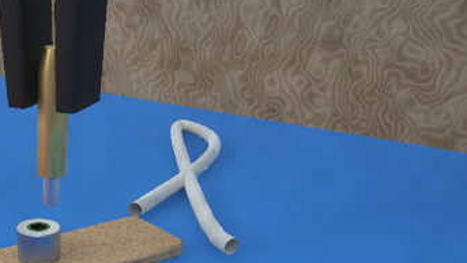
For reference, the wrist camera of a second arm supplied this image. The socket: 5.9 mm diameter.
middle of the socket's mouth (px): [38, 226]
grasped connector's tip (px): [50, 204]
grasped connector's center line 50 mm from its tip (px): [54, 48]
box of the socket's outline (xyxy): [30, 223, 46, 230]
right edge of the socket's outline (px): [46, 226]
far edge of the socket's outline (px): [38, 223]
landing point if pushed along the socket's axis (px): [50, 232]
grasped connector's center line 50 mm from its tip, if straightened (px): [49, 47]
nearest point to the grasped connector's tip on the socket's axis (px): [38, 199]

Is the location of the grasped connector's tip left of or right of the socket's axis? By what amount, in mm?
right, 4.3 mm

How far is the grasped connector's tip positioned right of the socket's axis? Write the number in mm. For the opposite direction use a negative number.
+4.3

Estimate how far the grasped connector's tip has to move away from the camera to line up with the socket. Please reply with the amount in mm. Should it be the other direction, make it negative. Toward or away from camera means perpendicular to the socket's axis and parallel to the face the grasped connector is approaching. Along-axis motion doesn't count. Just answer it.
+4.9

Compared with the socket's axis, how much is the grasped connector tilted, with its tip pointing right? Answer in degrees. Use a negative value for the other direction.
-2
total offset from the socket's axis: 6.6 mm
